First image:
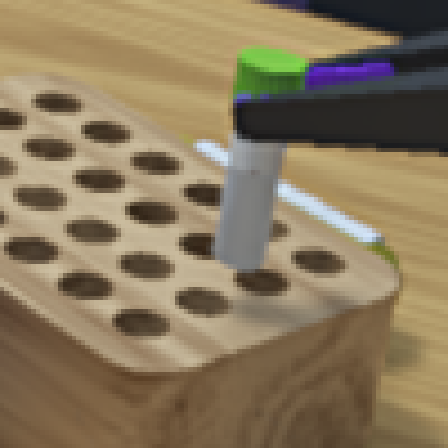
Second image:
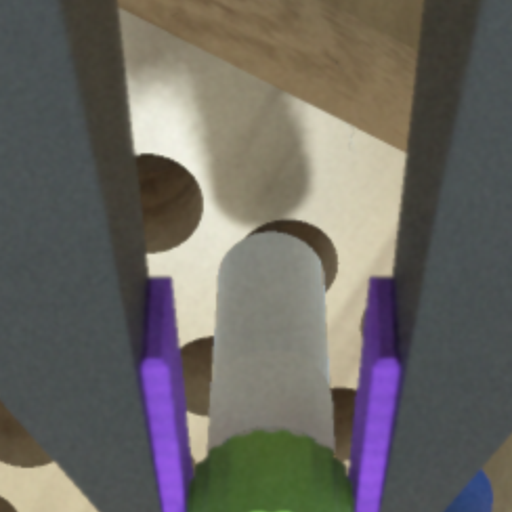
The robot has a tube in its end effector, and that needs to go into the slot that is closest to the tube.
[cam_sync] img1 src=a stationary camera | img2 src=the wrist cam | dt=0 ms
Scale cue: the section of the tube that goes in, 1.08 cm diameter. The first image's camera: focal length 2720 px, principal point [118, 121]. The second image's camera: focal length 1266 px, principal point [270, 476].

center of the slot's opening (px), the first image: [202, 302]
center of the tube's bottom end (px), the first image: [238, 260]
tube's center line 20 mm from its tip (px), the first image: [254, 168]
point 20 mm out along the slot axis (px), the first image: [216, 214]
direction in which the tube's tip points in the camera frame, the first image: [-0.14, 0.92, 0.35]
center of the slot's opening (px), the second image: [285, 266]
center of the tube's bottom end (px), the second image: [270, 274]
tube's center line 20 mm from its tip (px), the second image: [270, 393]
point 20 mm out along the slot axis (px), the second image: [304, 372]
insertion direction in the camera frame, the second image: [-0.08, -0.65, 0.76]
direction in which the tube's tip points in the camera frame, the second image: [0.00, -0.66, 0.75]
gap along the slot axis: 10.0 mm
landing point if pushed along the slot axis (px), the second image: [263, 224]
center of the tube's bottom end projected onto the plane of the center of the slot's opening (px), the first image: [231, 303]

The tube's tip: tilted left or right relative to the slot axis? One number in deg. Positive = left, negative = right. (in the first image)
1

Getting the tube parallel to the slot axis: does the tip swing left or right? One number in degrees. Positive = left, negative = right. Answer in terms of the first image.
-1

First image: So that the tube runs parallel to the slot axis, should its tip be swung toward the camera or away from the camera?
away

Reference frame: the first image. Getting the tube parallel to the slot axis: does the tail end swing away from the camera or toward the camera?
toward

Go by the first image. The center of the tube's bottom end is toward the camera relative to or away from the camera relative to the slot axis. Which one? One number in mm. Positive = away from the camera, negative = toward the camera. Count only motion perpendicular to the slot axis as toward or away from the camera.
1.3

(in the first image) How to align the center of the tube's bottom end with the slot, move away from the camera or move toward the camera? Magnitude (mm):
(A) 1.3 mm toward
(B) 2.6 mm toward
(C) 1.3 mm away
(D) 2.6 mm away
A
